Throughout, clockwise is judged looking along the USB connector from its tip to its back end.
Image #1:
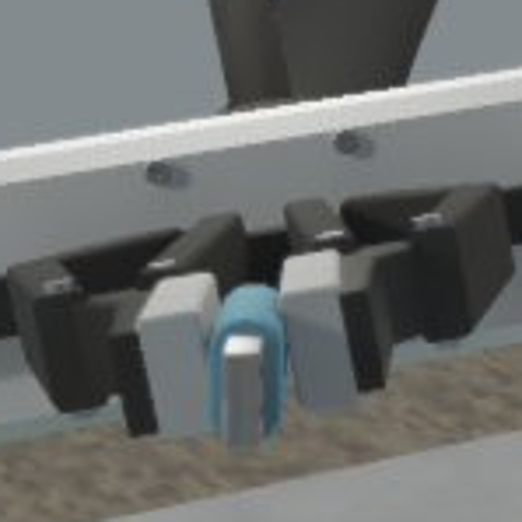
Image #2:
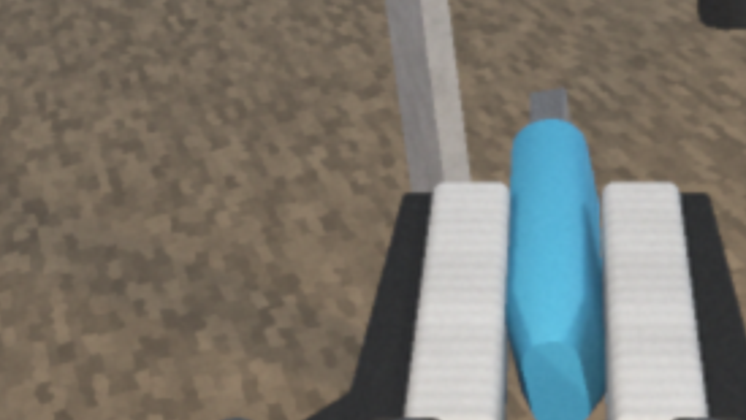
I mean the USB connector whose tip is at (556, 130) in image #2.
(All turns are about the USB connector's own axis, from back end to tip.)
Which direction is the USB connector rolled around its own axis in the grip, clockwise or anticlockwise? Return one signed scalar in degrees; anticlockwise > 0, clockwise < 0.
-11
